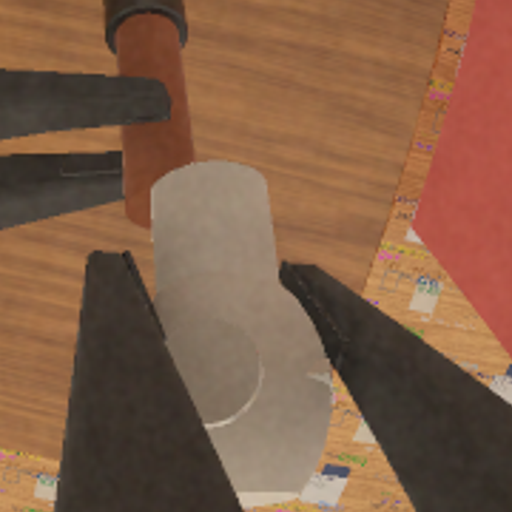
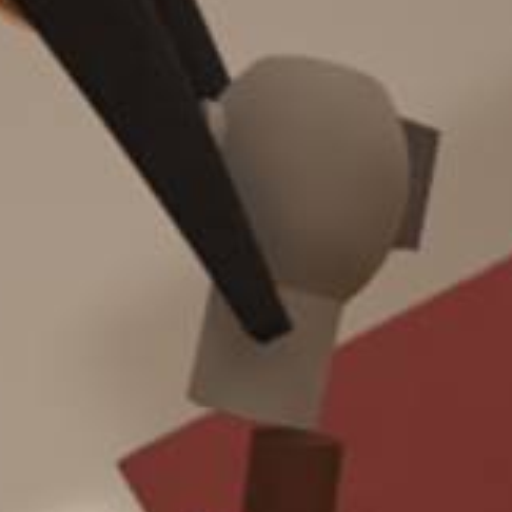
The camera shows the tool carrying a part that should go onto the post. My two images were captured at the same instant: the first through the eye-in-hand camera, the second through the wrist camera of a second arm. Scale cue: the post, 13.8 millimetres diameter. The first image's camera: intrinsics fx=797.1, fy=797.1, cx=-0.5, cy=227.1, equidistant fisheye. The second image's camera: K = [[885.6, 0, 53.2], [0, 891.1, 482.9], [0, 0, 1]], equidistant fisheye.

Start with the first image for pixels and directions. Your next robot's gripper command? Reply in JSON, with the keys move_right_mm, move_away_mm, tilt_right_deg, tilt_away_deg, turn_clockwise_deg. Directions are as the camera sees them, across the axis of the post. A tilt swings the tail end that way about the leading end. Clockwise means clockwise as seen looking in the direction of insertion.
{"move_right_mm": -8.3, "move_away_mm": 6.4, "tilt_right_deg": 0, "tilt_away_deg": -7, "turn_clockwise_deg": 0}

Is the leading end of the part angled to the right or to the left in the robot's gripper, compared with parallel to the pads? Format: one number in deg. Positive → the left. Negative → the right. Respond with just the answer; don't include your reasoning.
0
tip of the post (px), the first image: (163, 208)
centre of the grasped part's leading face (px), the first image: (208, 191)
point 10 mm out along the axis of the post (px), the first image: (166, 255)
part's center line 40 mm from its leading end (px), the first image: (227, 420)
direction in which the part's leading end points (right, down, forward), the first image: [0.03, -0.89, 0.45]
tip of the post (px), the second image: (297, 436)
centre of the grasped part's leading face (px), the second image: (250, 412)
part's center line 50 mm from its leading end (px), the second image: (317, 94)
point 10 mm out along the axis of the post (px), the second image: (306, 367)
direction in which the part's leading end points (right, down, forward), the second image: [-0.20, 0.95, 0.24]
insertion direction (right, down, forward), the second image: [-0.08, 0.97, 0.22]
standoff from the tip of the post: 1.6 mm
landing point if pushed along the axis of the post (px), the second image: (248, 423)
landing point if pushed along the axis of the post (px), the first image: (207, 183)

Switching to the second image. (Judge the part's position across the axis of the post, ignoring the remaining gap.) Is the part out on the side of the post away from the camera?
Yes

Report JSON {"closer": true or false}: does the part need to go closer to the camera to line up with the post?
{"closer": true}

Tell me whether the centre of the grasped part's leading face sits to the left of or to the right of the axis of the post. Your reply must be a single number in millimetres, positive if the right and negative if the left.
-7.5
